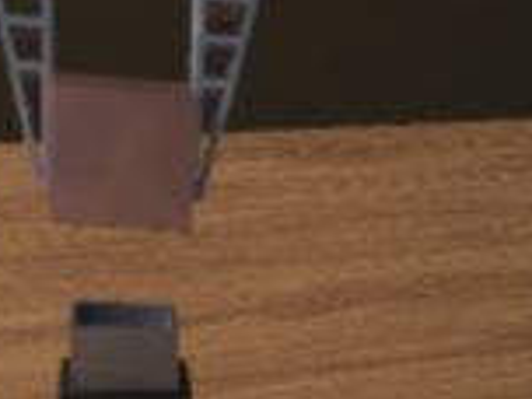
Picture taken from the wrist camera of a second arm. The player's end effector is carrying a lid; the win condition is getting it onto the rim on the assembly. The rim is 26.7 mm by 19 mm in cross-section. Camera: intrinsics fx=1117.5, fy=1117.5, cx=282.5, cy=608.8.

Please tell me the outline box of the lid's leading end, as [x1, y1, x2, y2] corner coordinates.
[50, 201, 191, 233]
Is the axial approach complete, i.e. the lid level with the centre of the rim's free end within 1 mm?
no
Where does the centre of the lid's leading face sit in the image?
(120, 216)
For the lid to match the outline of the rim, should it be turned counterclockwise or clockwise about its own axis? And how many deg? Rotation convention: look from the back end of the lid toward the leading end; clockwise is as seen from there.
2° clockwise
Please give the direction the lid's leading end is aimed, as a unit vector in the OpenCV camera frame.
[-0.10, 0.86, 0.51]
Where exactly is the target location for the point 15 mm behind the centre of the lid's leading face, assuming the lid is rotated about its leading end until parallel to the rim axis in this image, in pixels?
(118, 149)
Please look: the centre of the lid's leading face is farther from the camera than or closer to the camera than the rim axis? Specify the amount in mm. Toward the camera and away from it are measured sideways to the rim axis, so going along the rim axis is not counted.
Hard to tell from this view: probably between 11.0 mm closer and 1.0 mm farther. A closer look or another angle would help.
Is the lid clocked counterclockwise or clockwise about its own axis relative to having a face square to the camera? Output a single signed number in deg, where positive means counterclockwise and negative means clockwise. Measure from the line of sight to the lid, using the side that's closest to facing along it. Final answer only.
2
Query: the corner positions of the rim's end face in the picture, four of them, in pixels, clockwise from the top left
(71, 300), (174, 302), (178, 328), (69, 326)
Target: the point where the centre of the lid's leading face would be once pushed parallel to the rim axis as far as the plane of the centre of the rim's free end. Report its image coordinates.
(122, 325)
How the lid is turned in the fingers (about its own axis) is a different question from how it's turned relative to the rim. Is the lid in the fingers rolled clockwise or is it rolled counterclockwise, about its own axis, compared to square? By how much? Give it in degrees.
2° counterclockwise
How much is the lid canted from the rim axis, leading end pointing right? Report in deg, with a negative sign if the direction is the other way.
-2
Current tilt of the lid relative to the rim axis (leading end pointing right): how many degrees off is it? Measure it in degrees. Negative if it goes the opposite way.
-2
